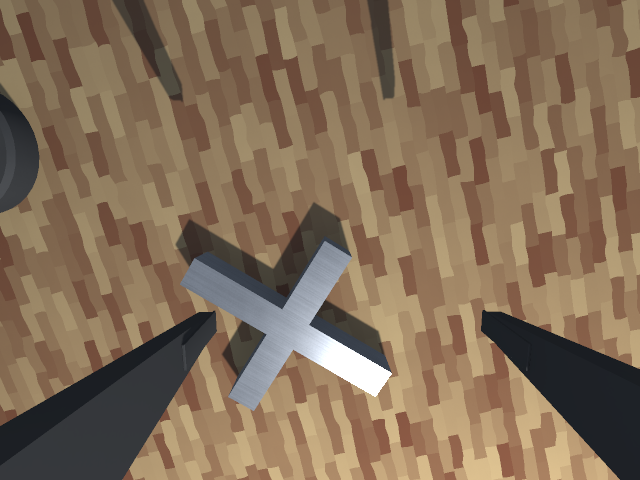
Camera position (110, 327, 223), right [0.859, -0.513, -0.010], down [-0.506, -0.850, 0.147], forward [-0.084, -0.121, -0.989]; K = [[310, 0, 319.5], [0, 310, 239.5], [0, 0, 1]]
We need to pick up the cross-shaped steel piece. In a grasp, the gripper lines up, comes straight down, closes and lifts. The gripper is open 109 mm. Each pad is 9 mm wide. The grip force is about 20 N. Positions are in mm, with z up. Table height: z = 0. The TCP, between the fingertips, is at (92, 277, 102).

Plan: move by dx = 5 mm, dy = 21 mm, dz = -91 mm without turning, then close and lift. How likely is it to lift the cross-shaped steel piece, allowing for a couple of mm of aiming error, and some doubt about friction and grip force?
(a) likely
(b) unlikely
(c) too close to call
b

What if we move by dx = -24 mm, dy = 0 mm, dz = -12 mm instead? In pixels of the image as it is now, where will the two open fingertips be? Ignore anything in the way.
(181, 335) and (420, 335)

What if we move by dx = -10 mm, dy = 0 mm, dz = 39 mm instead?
(144, 389) and (518, 389)
